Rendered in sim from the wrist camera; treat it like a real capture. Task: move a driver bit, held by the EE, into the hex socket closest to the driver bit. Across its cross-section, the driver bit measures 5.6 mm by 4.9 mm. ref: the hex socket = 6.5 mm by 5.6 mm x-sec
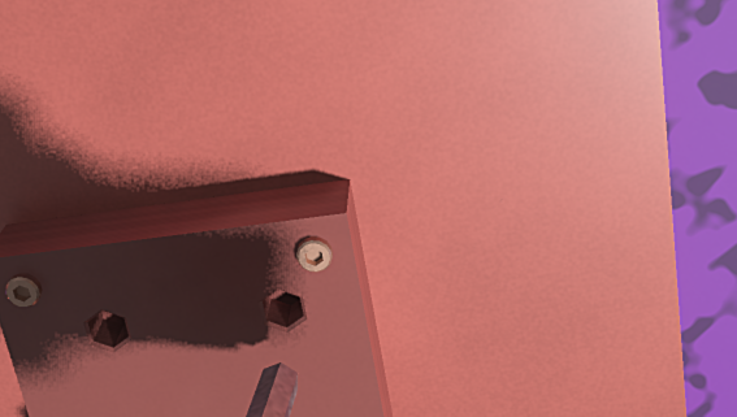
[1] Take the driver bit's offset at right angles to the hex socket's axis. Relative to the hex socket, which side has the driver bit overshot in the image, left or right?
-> Right

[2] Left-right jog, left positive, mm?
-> 1 mm

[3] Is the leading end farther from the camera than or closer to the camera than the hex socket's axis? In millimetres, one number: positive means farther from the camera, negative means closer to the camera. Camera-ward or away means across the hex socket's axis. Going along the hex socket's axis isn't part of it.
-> 4

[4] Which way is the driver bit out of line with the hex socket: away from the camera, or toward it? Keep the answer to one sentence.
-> It is out of line away from the camera.

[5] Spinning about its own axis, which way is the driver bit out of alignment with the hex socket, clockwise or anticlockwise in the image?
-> It's out clockwise.

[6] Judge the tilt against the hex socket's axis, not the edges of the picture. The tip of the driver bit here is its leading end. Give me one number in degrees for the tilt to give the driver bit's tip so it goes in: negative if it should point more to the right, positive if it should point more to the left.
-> +5°

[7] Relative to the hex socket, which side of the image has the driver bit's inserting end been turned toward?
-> Right
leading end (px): (280, 378)
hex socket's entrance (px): (282, 310)
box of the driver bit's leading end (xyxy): [263, 361, 298, 394]
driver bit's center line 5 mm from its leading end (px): (273, 398)
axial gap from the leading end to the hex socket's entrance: 10 mm
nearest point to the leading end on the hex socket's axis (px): (275, 349)
